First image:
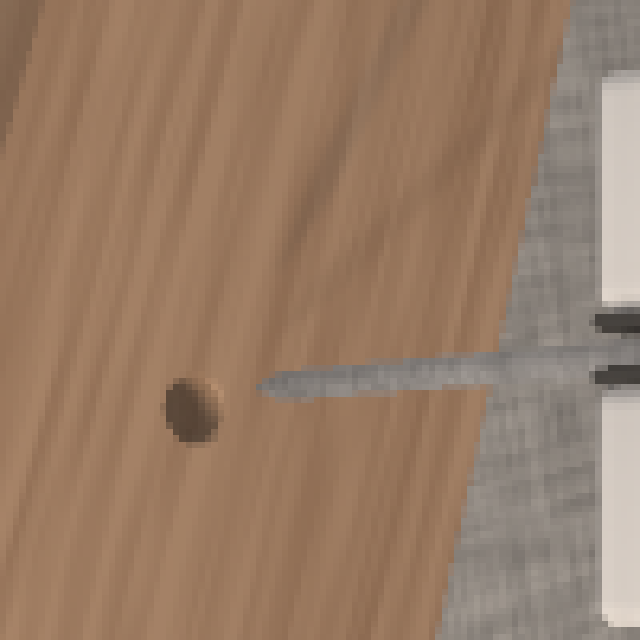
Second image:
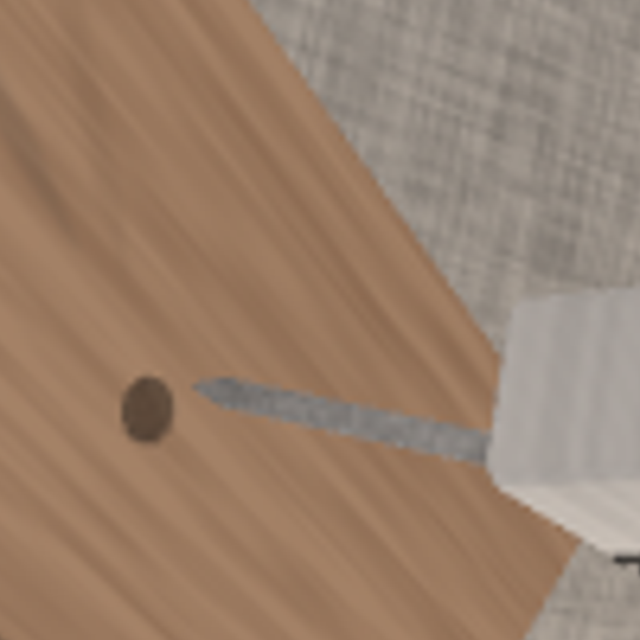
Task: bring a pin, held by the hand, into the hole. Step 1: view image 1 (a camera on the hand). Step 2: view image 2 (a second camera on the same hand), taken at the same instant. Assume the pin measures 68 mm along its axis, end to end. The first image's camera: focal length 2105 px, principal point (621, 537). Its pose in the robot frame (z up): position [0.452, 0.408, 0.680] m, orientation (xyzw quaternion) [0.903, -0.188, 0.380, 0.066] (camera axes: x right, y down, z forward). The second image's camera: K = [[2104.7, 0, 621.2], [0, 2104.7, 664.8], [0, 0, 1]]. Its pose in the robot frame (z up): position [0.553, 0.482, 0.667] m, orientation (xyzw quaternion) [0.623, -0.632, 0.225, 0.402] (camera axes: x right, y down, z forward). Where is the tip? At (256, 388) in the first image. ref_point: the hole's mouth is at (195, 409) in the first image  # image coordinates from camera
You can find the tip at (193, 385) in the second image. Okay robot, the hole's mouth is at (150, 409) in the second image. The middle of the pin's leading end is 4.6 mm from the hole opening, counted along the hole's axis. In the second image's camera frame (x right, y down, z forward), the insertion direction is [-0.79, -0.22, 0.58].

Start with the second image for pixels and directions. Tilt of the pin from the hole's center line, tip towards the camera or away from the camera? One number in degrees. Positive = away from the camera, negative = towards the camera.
-1

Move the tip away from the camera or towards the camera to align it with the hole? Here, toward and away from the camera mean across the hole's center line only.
away

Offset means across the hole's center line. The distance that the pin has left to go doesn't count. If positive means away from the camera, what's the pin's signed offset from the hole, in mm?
-0.8 mm

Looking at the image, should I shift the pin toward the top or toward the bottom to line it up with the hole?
Shift it toward the bottom of the image.
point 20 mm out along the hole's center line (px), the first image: (374, 388)
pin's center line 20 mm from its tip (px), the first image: (444, 372)
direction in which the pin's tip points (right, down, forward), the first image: [-0.71, 0.00, 0.70]
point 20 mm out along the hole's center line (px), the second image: (359, 455)
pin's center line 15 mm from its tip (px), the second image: (356, 420)
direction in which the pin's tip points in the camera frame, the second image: [-0.80, -0.22, 0.56]
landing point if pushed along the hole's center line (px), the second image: (147, 376)
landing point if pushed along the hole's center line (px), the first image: (218, 392)

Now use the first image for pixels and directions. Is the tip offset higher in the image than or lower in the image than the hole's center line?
higher

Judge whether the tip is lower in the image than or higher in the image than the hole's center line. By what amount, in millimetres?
0.9 mm higher
